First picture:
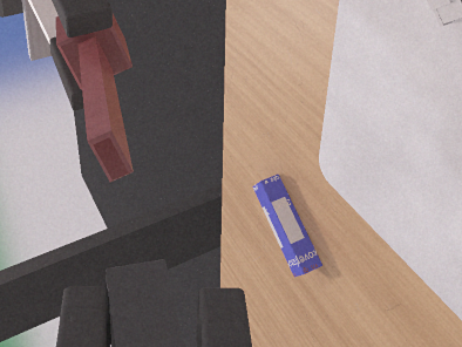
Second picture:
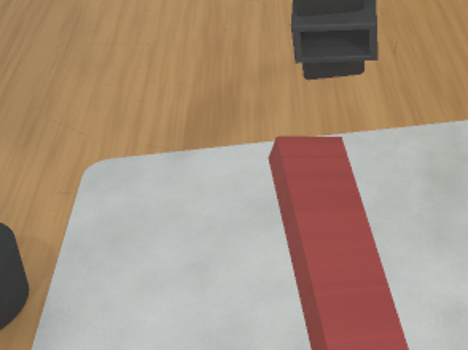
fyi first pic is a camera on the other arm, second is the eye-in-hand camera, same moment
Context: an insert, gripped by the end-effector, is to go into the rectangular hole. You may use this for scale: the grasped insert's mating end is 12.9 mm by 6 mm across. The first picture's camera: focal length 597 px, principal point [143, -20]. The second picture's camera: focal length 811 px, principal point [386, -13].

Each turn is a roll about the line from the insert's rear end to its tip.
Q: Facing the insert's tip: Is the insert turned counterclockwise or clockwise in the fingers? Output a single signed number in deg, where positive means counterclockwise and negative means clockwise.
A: 22
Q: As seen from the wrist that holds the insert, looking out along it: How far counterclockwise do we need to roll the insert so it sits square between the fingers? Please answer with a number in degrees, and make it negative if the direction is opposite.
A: 22
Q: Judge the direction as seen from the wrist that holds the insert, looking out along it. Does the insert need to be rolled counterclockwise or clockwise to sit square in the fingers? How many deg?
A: 22° counterclockwise
